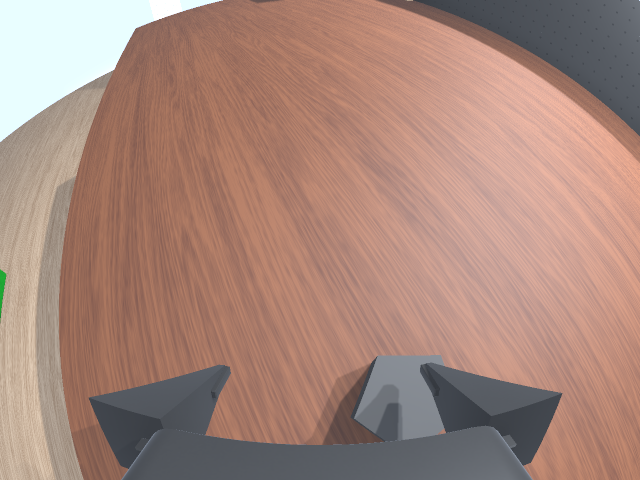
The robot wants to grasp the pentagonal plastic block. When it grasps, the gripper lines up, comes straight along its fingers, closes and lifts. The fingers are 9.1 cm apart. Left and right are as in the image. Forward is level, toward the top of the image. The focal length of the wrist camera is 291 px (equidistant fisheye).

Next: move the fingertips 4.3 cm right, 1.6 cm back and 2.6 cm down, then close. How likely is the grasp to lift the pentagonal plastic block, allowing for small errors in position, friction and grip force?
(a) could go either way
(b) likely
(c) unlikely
b

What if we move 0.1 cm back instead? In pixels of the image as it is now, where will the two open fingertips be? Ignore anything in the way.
(230, 371) and (420, 370)
